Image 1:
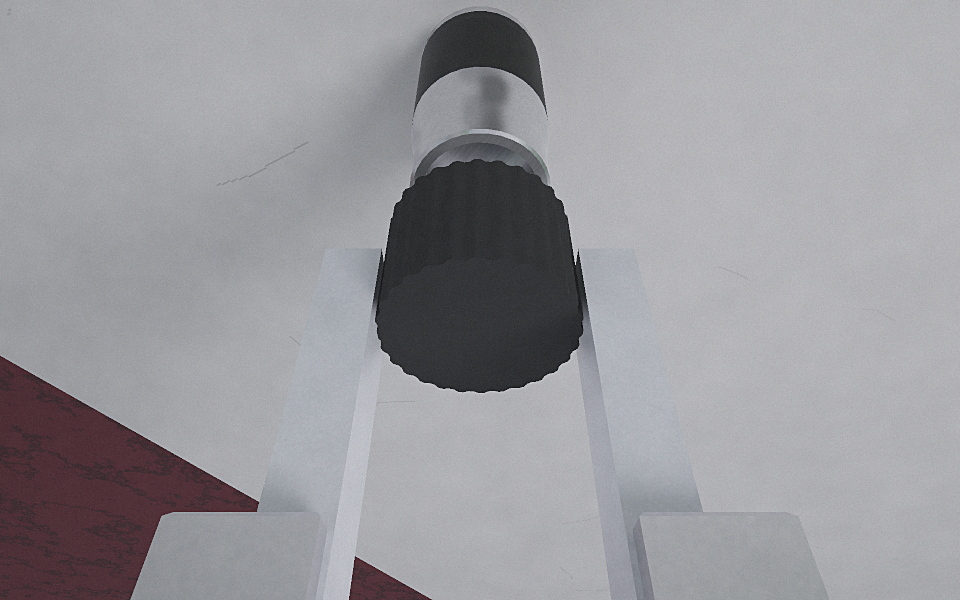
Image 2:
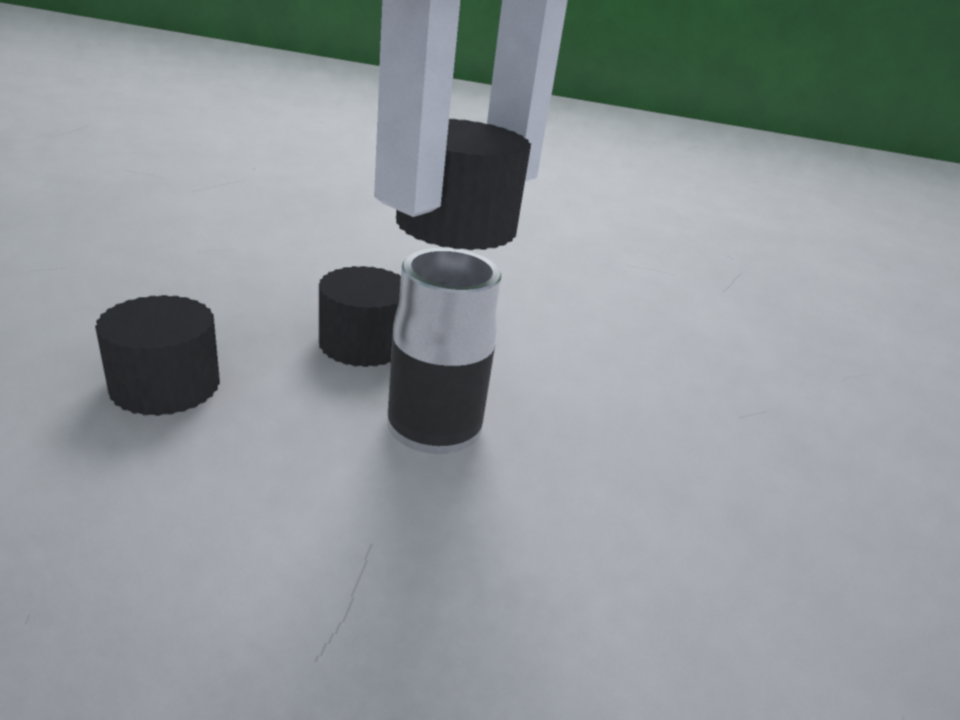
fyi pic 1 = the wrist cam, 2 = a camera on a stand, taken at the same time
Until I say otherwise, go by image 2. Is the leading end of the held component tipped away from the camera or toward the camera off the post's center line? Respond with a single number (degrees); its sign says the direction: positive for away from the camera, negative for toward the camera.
0
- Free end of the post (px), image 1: (480, 193)
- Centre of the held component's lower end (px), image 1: (479, 234)
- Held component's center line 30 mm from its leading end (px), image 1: (479, 331)
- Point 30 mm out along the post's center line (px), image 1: (480, 275)
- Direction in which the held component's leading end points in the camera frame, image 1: [0.00, -0.73, 0.69]
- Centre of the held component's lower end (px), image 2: (456, 225)
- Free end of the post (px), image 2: (452, 267)
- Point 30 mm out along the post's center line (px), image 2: (461, 186)
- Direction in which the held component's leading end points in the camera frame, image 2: [-0.13, 0.84, 0.53]
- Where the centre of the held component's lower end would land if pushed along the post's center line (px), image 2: (451, 267)
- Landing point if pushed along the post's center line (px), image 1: (479, 193)
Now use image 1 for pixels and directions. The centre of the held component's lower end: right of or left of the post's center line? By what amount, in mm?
0 mm
